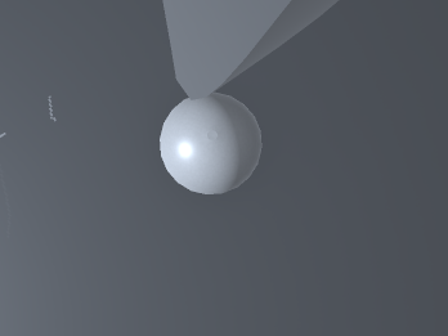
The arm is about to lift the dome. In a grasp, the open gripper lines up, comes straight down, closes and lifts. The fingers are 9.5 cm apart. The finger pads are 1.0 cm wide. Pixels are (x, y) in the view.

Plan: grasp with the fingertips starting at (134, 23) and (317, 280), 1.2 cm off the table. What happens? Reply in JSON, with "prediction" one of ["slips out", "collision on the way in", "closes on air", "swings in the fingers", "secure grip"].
{"prediction": "slips out"}
